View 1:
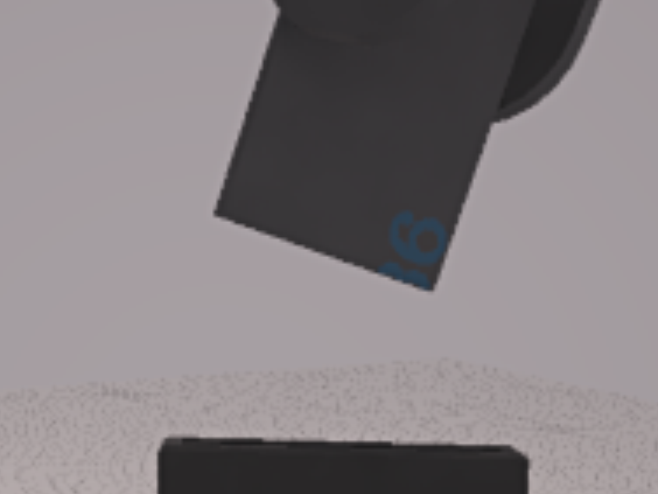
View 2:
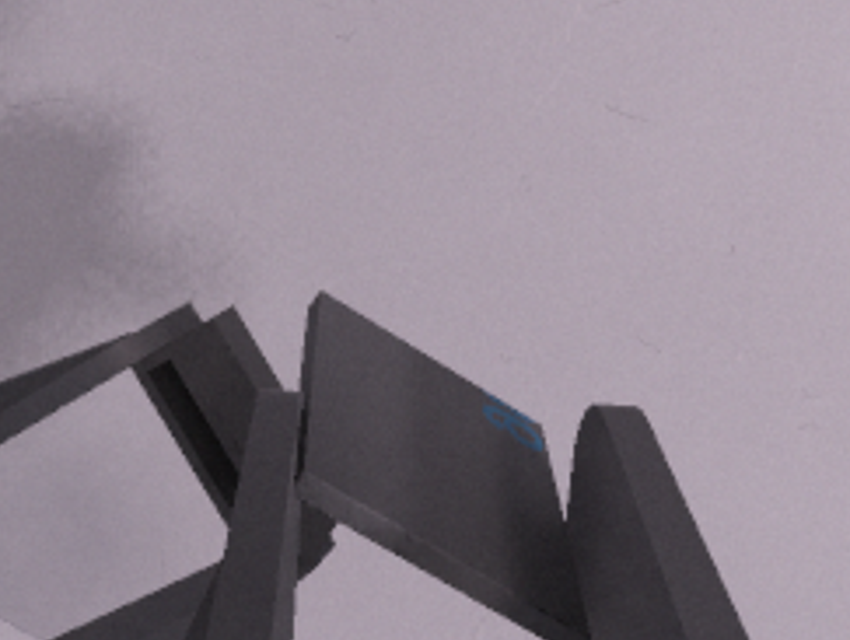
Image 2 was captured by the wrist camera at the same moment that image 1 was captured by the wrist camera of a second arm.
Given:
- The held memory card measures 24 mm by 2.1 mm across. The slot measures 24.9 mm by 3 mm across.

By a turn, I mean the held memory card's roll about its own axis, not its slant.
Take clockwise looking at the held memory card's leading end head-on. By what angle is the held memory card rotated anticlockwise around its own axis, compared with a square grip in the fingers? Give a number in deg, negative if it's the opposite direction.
31
